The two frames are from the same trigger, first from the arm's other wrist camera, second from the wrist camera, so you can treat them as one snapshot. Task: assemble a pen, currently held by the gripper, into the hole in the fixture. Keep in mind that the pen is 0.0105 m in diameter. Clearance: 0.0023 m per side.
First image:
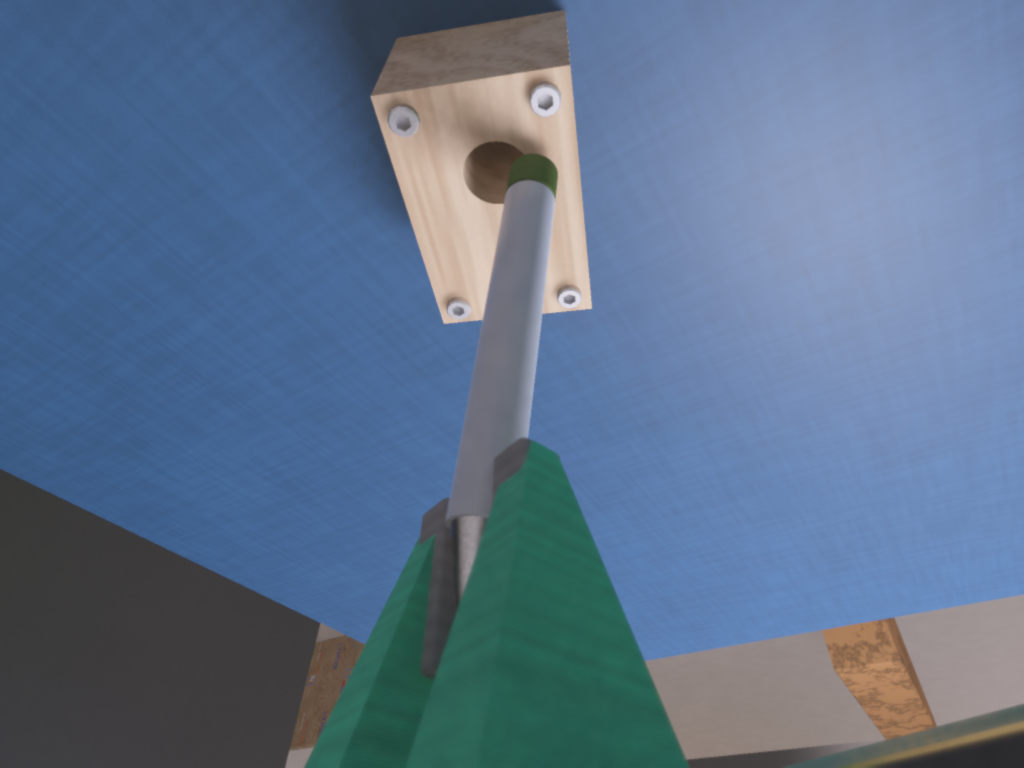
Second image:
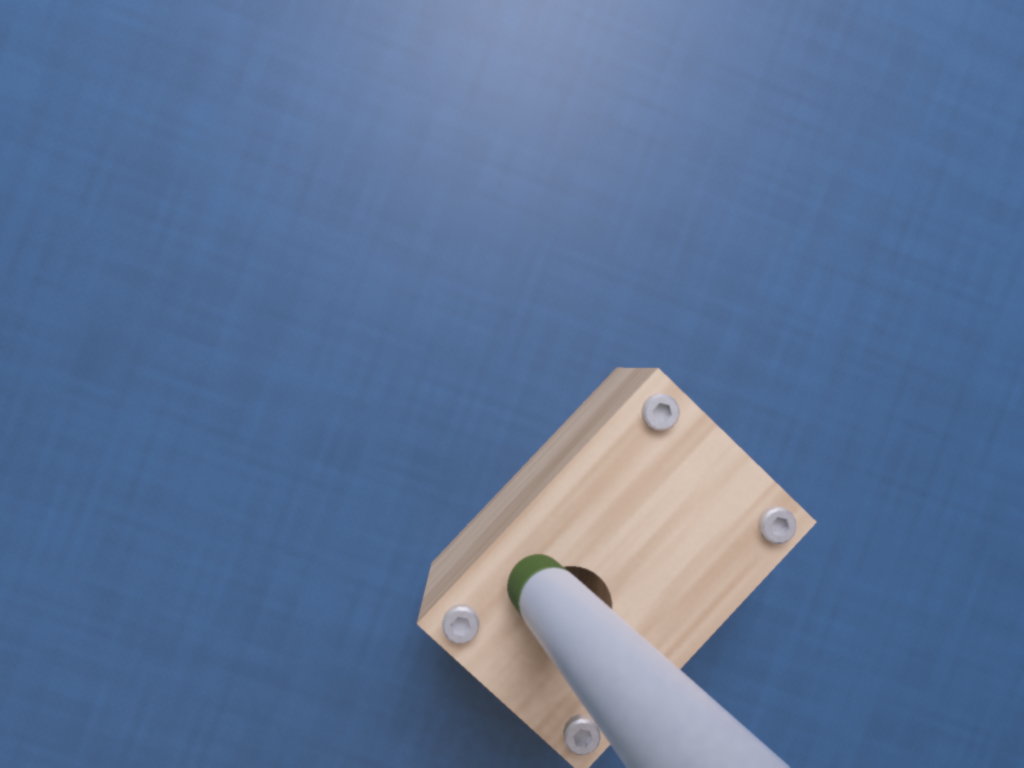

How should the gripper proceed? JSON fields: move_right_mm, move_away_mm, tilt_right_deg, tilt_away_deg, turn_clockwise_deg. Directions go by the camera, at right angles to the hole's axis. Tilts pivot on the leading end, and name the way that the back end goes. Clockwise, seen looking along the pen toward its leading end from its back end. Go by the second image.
{"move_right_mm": 4.6, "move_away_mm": 7.2, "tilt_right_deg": -11, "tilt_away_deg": -1, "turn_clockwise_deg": 0}
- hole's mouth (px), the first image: x=496, y=173
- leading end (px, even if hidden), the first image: x=534, y=171
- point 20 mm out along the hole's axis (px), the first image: x=491, y=224
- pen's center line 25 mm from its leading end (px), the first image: x=522, y=254
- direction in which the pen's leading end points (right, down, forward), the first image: [0.11, -0.83, 0.55]
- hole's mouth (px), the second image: x=570, y=607
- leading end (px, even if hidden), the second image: x=535, y=582
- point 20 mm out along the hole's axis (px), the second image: x=590, y=661
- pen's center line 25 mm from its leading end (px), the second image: x=585, y=639
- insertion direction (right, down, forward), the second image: [-0.06, -0.02, 1.00]
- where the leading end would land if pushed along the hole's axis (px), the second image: x=533, y=578
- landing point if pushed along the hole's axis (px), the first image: x=534, y=166

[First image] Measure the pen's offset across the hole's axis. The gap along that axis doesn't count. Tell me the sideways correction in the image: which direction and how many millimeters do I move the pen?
Left, 8.2 mm

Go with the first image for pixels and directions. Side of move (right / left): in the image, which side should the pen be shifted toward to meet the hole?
Left

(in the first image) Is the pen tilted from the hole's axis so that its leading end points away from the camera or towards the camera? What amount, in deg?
10° towards

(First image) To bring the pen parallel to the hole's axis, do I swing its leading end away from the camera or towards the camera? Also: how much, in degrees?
10° away
